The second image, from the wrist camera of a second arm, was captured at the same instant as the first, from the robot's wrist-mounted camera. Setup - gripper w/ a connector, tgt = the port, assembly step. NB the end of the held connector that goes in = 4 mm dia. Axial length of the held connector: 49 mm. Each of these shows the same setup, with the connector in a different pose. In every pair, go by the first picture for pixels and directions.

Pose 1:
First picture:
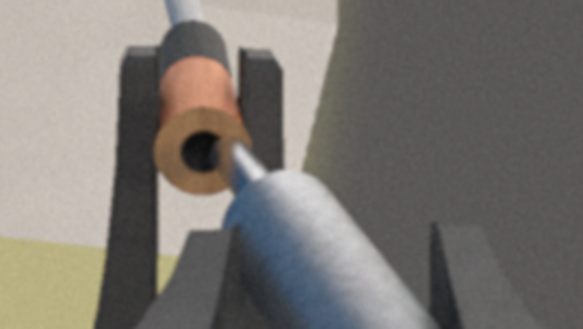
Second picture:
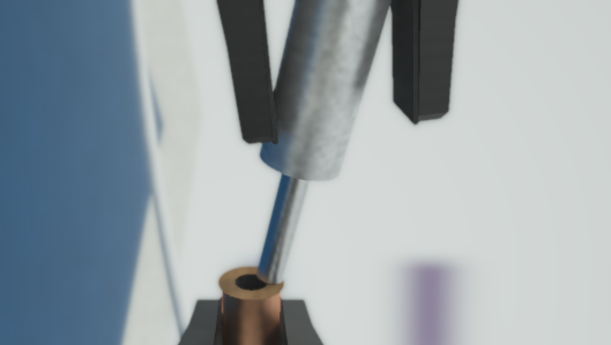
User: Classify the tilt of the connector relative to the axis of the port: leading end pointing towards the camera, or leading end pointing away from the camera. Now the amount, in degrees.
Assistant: 3 deg towards

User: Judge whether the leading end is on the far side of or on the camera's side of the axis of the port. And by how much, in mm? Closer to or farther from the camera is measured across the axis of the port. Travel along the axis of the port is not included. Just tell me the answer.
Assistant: 0.3 mm to the far side
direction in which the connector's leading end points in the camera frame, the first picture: [-0.34, -0.38, 0.86]

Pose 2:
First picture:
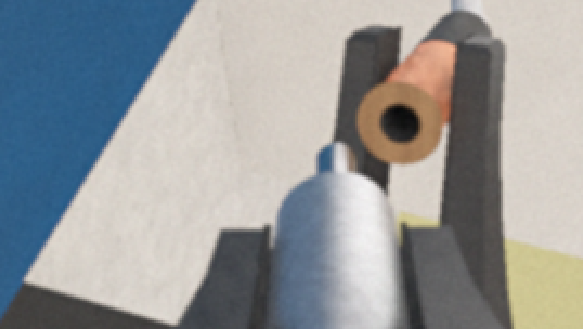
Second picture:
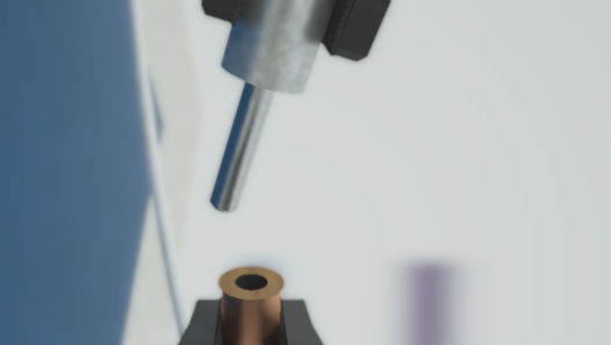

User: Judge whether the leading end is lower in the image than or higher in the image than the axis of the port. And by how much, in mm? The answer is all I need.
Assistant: 0.4 mm lower
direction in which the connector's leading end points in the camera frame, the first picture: [-0.02, -0.35, 0.94]

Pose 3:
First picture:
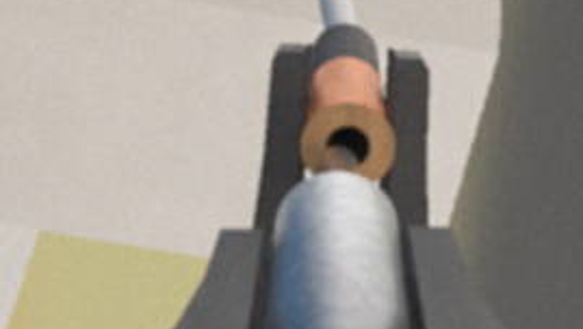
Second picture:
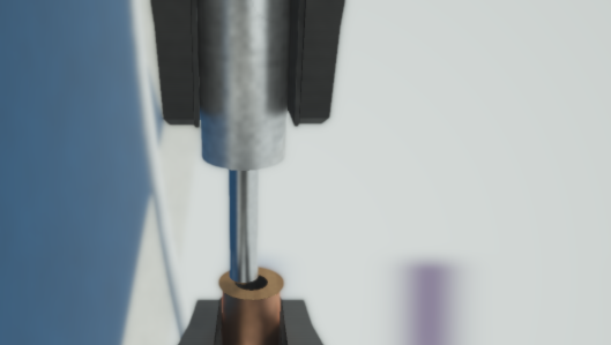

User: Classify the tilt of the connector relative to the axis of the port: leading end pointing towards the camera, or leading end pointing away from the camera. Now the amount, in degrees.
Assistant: 1 deg away

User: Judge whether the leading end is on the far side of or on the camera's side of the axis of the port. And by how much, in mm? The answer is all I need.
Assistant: 1.3 mm to the far side
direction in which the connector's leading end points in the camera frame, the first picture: [-0.02, -0.33, 0.94]

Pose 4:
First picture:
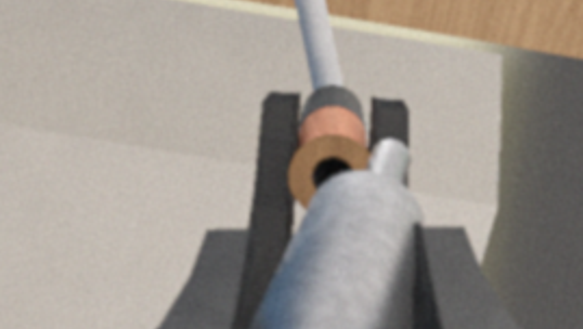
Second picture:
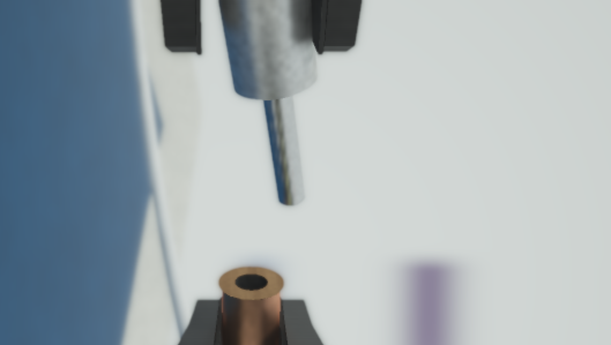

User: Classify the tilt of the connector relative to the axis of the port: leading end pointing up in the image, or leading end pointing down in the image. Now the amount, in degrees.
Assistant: 8 deg up

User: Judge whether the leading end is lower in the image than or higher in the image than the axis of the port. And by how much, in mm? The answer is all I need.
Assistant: 4.6 mm higher
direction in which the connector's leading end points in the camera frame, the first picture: [0.15, -0.36, 0.92]

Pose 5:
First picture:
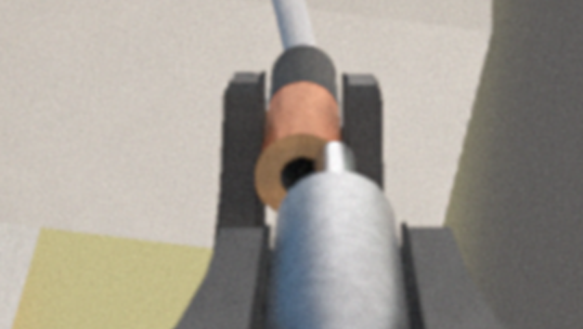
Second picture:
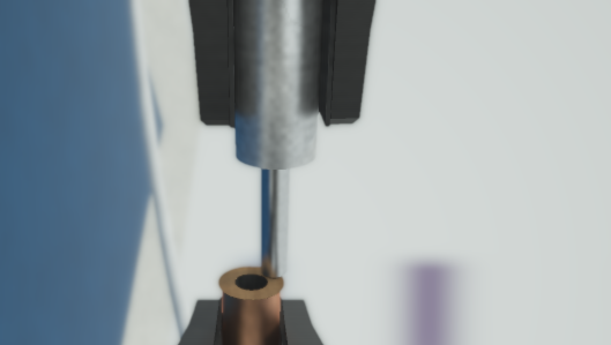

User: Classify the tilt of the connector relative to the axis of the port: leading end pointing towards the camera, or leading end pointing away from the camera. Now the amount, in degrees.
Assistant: 1 deg away

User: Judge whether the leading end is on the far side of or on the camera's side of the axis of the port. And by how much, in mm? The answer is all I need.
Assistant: 1.9 mm to the camera's side
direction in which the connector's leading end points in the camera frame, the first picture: [-0.02, -0.35, 0.94]

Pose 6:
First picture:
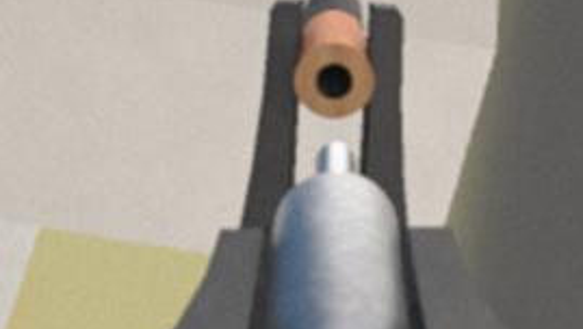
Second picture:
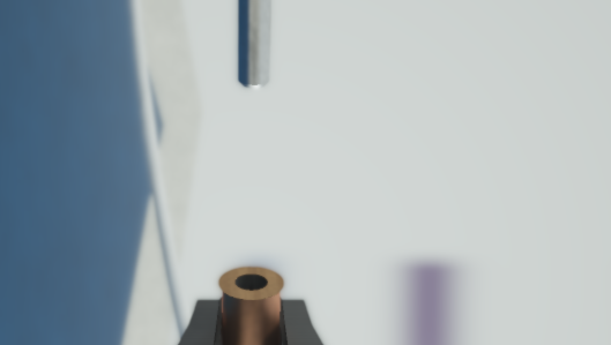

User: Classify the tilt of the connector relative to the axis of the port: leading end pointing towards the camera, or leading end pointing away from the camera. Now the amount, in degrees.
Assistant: 0 deg

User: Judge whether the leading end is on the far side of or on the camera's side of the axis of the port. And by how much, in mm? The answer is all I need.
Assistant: 0.0 mm
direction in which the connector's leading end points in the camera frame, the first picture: [-0.02, -0.35, 0.94]
